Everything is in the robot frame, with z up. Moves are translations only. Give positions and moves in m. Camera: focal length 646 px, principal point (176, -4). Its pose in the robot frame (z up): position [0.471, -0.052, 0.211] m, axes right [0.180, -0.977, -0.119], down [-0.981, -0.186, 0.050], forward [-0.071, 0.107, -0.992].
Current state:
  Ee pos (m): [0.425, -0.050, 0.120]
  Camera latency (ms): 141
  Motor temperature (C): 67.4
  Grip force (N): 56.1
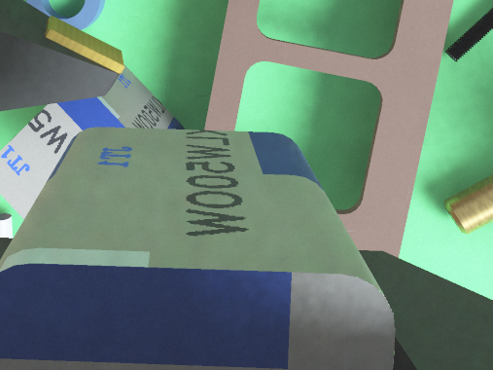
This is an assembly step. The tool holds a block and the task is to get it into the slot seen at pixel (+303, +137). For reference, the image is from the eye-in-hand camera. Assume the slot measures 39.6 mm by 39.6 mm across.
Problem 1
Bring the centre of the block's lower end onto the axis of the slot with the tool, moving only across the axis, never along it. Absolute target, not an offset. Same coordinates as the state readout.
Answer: [0.425, -0.076, 0.120]
